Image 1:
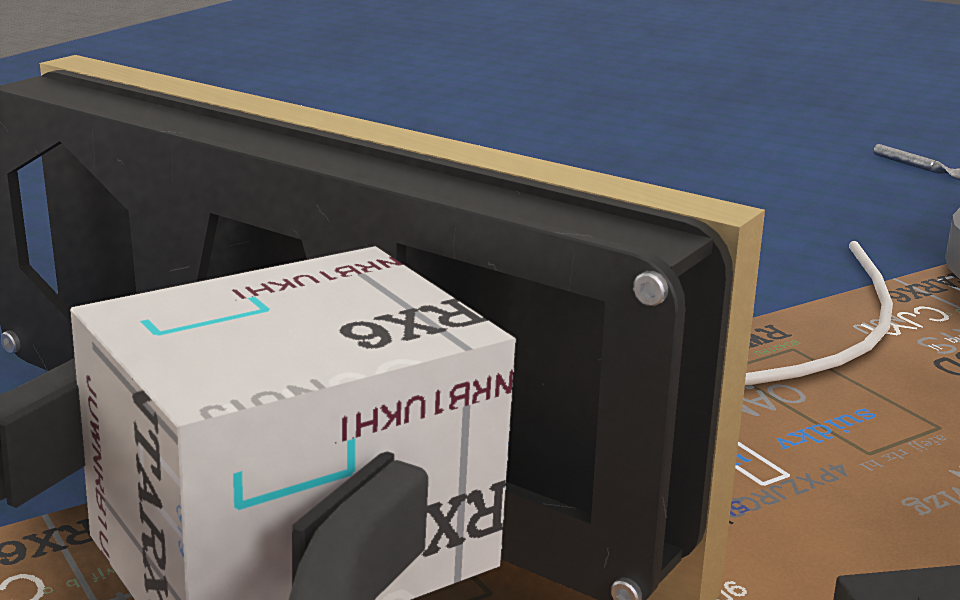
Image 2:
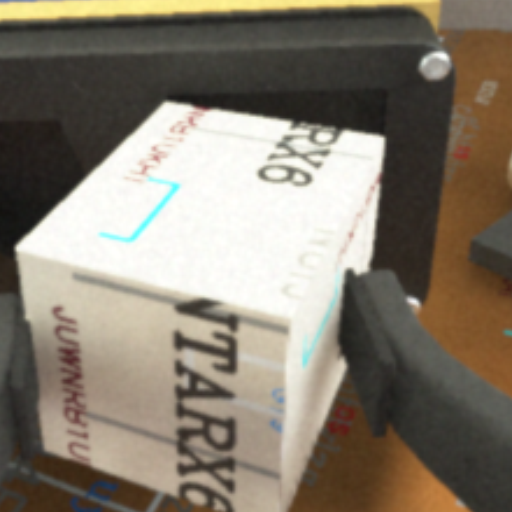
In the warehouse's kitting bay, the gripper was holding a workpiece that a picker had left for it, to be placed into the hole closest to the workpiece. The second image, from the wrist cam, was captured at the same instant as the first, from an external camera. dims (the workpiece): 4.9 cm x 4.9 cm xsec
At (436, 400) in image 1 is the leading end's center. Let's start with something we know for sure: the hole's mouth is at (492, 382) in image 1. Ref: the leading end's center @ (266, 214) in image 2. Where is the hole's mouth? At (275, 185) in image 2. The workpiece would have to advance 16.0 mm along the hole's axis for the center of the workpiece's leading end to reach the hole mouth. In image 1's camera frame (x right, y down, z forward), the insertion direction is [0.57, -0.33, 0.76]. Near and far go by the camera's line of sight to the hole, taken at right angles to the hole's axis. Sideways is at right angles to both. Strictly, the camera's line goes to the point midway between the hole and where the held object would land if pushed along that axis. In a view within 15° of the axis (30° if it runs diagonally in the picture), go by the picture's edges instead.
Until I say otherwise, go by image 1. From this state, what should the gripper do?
Swing the workpiece's rear end 15.1 degrees down in the image and 14.7 degrees closer to the camera, pivoting on its leading end. Move the workpiece 3 mm down in the image and 1 mm closer to the camera. Then push it straight in.
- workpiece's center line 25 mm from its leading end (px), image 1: (326, 432)
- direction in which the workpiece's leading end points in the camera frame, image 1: [0.82, -0.20, 0.53]
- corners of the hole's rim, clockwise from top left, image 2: (167, 95), (387, 88), (372, 266), (177, 268)
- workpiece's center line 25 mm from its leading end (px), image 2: (228, 273)
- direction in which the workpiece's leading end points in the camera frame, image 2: [0.43, -0.48, 0.76]
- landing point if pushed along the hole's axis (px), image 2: (263, 179)
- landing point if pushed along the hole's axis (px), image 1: (482, 371)
